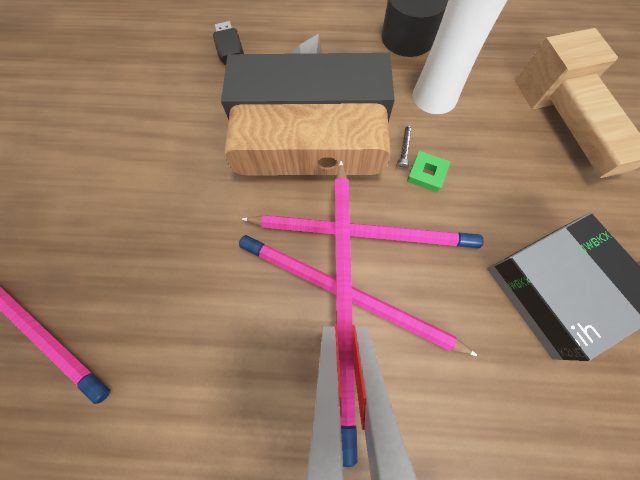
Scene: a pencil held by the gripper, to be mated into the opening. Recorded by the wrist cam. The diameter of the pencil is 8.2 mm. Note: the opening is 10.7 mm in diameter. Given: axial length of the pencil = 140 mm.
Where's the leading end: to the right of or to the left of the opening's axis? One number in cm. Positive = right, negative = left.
+0.8

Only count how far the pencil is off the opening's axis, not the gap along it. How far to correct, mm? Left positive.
8 mm

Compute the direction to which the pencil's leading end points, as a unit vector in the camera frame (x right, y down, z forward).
[0.01, -0.94, 0.34]

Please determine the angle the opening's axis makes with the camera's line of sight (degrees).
56

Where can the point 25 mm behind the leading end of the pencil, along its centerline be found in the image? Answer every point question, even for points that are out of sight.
x=341, y=202

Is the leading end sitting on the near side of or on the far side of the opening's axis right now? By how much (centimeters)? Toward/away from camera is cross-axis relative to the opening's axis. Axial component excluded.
0.7 cm to the near side

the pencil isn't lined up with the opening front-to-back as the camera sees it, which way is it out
forward, toward the camera

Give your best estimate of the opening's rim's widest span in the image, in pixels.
18

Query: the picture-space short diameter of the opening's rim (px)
11

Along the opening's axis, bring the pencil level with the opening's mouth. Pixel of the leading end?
x=341, y=156

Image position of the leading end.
x=341, y=161

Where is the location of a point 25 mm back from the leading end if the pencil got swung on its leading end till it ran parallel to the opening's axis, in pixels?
x=341, y=202

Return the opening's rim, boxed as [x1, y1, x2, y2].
[318, 158, 336, 168]

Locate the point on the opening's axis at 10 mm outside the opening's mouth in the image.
x=327, y=178

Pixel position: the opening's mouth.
x=327, y=163
